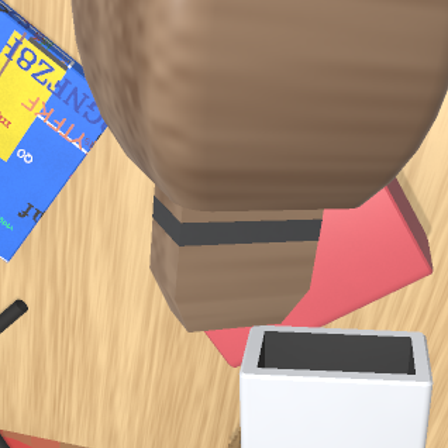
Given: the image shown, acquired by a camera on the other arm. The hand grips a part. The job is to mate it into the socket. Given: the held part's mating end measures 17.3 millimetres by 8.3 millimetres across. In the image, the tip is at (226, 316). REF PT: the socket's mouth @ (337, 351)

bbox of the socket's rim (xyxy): [256, 330, 415, 374]
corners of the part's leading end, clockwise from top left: (170, 310), (260, 302), (280, 323), (188, 332)
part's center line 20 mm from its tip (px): (245, 154)
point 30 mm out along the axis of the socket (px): (348, 97)
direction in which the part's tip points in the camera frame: [-0.17, 0.83, 0.54]
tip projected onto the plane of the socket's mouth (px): (227, 343)
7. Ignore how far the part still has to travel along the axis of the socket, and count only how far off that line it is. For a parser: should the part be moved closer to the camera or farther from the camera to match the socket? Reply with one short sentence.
It should be moved closer to the camera.
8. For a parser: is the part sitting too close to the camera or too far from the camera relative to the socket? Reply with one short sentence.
It is too far from the camera.
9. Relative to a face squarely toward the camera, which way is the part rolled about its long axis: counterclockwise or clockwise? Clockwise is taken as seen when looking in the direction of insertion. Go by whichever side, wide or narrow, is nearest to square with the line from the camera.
counterclockwise
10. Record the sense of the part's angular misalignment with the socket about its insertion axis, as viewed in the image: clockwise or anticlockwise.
anticlockwise
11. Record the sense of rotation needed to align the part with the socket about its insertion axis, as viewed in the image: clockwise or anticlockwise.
clockwise
